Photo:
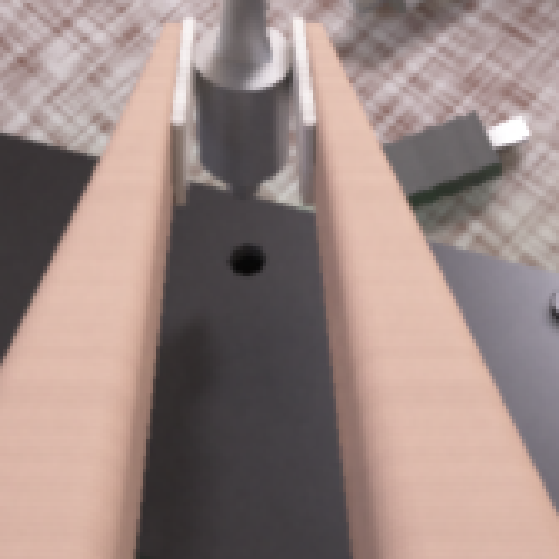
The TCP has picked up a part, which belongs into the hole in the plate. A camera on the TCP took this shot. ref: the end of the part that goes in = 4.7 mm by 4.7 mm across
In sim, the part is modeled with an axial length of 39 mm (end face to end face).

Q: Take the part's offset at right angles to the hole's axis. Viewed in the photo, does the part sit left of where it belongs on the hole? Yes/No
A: No
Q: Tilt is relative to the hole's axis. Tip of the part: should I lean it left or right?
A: Right.
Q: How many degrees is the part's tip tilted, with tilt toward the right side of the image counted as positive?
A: -5°
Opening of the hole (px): (246, 259)
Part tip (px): (243, 186)
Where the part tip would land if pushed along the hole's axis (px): (253, 255)
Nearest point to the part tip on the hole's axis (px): (236, 190)
